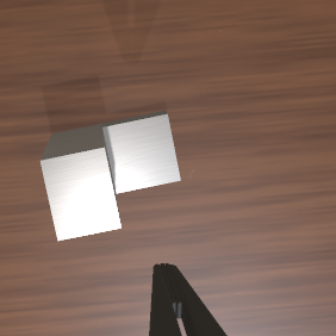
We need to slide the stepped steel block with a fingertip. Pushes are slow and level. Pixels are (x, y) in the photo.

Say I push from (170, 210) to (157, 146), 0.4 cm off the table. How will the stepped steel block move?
It slides, and turns counterclockwise by about 25° (seen from above).
